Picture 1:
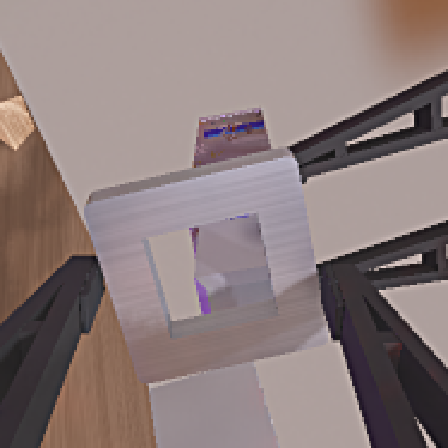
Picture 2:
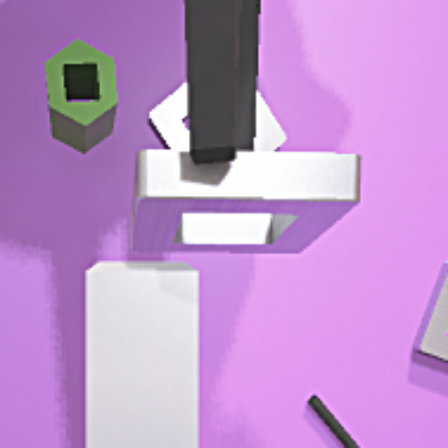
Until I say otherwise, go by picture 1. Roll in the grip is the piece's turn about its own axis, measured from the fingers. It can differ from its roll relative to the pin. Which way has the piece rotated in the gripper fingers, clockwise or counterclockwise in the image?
Counterclockwise

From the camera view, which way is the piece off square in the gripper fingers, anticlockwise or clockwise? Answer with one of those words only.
anticlockwise

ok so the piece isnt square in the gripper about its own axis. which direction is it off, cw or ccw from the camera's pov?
ccw

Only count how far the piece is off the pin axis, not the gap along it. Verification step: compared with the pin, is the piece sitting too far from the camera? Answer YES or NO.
NO

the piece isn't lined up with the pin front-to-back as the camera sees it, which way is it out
forward, toward the camera

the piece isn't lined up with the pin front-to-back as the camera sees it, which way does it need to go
back, away from the camera

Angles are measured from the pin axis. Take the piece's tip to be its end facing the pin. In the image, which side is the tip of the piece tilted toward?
Left

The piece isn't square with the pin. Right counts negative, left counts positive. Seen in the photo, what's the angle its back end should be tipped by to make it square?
3°

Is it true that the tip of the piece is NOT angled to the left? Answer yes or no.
no

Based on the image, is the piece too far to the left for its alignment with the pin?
Yes

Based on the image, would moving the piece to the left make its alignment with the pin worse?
Yes

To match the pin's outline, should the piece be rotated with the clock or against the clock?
with

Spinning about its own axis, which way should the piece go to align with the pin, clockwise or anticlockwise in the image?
It should go clockwise.

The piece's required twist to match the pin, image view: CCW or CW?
CW
